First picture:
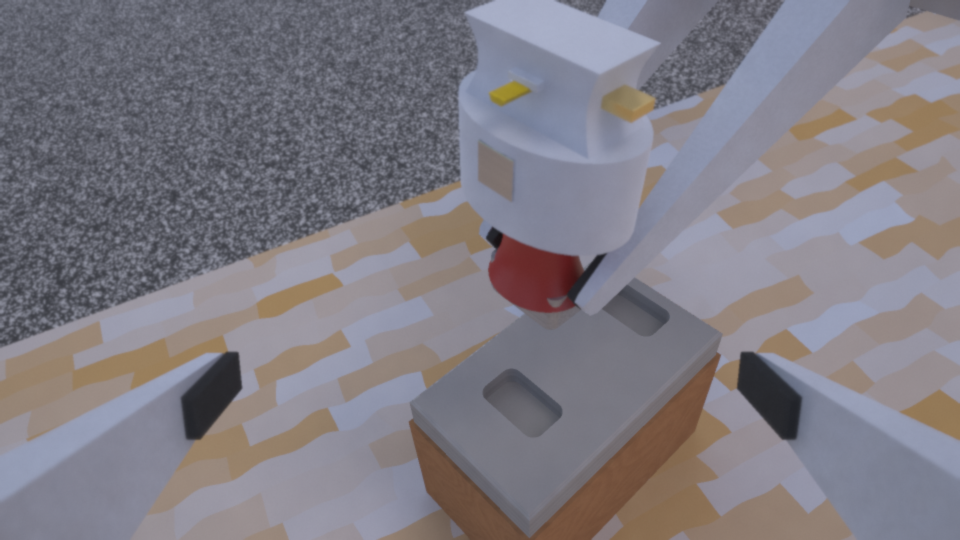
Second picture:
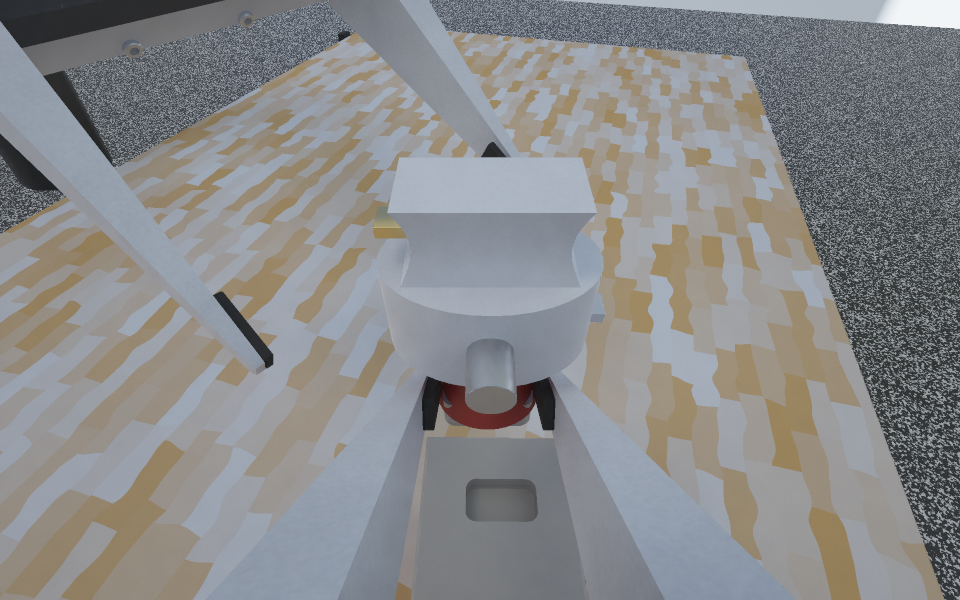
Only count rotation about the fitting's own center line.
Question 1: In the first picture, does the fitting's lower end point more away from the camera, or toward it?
Away
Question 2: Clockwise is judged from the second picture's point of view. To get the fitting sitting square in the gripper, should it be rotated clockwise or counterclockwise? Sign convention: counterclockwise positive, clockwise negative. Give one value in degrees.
0
